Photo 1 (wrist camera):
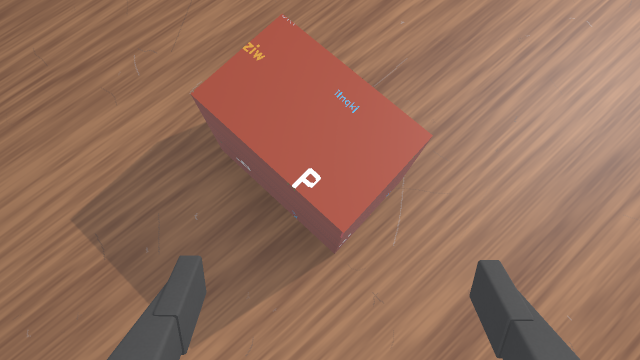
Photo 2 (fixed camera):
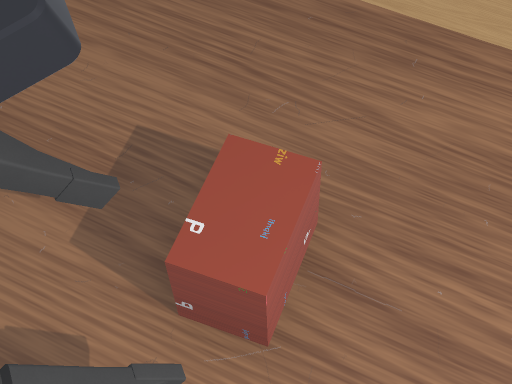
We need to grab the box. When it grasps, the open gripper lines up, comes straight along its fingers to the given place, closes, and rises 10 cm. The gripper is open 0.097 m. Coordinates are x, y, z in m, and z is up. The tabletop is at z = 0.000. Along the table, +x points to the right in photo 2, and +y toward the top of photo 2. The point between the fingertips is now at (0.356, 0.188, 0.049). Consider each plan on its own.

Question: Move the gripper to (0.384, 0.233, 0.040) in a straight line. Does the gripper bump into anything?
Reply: Yes.

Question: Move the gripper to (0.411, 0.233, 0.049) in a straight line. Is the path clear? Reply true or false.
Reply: false

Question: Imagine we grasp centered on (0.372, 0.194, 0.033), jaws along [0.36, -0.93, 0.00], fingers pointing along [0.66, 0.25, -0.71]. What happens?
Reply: It slips out as the fingers close.

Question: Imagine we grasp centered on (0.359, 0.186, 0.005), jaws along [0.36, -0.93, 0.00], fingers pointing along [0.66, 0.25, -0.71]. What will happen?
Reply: A finger hits the table on the way in.

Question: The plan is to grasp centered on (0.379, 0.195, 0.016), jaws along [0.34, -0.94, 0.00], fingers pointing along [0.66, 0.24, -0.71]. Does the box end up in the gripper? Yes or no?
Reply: No

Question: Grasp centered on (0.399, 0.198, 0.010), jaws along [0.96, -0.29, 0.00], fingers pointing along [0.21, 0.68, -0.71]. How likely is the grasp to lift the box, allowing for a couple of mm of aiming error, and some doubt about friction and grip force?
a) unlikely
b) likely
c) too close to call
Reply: b

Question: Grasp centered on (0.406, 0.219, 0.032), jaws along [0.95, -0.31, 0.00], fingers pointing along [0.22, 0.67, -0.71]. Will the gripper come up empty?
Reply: No

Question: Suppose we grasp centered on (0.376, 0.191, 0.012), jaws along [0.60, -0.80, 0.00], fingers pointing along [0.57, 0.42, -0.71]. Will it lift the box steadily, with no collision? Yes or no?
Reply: No

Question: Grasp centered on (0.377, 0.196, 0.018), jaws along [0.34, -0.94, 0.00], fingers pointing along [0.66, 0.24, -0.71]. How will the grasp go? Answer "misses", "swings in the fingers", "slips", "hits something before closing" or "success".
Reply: slips

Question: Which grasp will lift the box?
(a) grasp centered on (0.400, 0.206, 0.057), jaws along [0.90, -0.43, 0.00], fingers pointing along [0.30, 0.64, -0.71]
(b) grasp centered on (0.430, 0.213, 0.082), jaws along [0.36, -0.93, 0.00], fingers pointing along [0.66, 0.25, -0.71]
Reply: (a)

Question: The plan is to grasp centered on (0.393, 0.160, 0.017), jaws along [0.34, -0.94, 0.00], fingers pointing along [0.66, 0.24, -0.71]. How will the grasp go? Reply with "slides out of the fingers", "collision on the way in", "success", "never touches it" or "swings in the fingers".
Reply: collision on the way in

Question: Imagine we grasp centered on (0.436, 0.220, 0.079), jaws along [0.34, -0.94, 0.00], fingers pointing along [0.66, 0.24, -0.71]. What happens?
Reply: The fingers miss it, and close on air.
